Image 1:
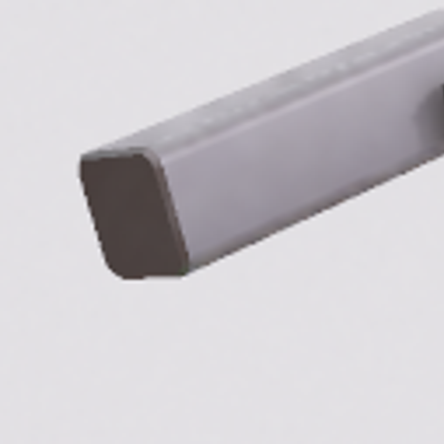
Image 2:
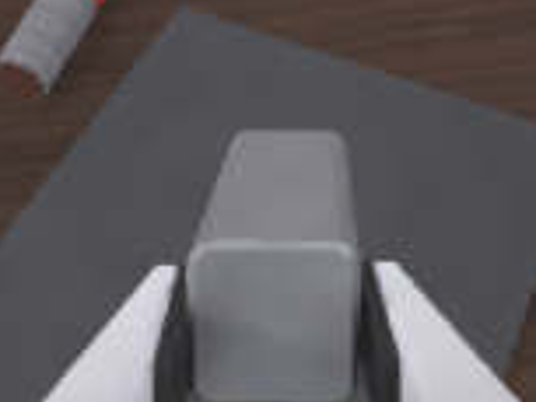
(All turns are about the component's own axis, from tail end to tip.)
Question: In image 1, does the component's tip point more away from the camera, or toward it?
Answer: Toward

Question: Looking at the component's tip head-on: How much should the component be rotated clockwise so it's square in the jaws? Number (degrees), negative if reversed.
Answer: 1

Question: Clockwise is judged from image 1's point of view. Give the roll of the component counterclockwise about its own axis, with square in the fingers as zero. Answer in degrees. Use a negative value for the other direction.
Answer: 1

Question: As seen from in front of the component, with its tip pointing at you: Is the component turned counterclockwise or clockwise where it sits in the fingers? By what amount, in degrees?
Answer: Counterclockwise, 1 degree
